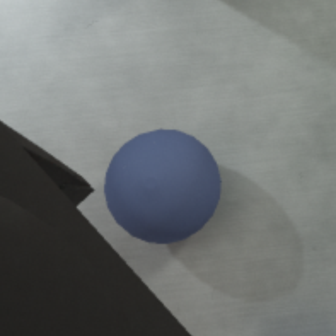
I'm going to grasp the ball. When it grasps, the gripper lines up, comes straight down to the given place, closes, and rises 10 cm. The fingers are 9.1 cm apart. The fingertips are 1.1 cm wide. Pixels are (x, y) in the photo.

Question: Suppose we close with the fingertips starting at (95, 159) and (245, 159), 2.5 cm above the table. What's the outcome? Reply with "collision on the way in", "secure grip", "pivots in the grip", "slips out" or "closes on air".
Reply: secure grip
